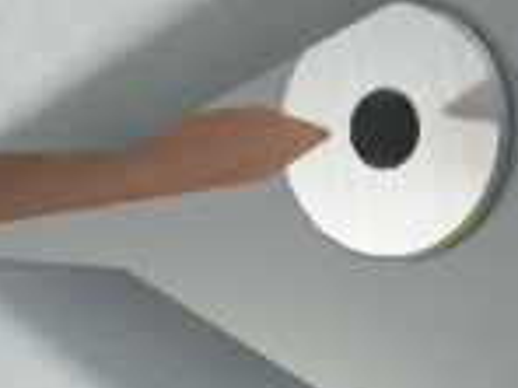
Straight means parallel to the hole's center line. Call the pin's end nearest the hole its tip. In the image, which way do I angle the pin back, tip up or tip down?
Tip down
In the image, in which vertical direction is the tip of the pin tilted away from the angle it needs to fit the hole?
Up
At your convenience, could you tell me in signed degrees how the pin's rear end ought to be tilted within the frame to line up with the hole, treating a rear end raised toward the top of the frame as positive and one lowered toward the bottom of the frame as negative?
+6°
